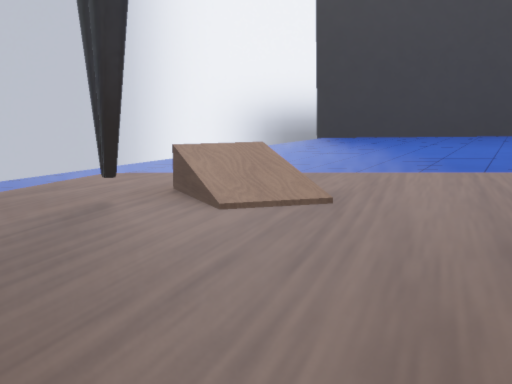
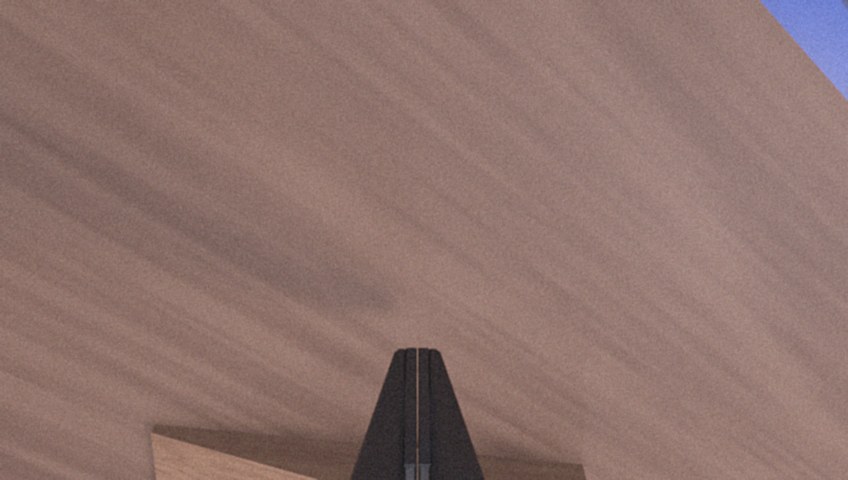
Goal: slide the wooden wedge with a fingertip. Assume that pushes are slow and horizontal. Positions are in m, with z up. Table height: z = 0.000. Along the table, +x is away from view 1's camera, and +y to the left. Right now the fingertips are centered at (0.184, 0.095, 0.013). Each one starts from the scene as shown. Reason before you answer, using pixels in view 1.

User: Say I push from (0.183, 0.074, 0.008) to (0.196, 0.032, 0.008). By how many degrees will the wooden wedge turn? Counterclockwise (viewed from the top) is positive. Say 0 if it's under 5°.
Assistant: Center of mass: (236, 176)
Path: (147, 185) to (226, 181)
Looking along the push, its line passes 0.018 m right of the center of mass.
Pushing on the right turns it counterclockwise.
Answer: 16

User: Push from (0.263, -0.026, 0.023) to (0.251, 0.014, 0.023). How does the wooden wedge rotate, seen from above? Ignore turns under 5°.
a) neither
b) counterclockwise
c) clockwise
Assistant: Center of mass: (236, 176)
Path: (319, 147) to (257, 149)
Looking along the push, its line passes 0.030 m right of the center of mass.
Pushing on the right turns it counterclockwise.
Answer: b

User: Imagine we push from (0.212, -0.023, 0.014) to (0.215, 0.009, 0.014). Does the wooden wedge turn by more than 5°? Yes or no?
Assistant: Center of mass: (236, 176)
Path: (320, 167) to (265, 168)
The line of the push goes through the center of mass.
That leaves almost no lever to turn it.
Answer: No

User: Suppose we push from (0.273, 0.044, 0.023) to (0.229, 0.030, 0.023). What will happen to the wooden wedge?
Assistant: Center of mass: (236, 176)
Path: (211, 149) to (229, 152)
The line of the push goes through the center of mass.
That leaves almost no lever to turn it.
Answer: It slides along with almost no turn.

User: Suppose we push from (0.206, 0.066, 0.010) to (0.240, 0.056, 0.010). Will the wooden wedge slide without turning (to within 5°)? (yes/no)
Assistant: Center of mass: (236, 176)
Path: (165, 178) to (189, 173)
Looking along the push, its line passes 0.035 m left of the center of mass.
Pushing on the left turns it clockwise.
Answer: no
